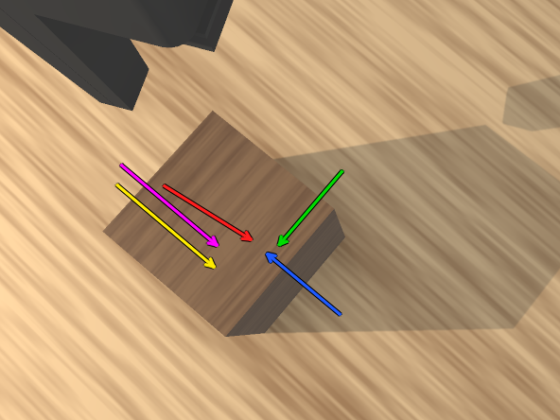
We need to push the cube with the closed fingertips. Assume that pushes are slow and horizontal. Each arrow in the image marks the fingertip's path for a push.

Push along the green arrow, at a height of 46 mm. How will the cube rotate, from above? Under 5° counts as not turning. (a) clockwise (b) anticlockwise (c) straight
a
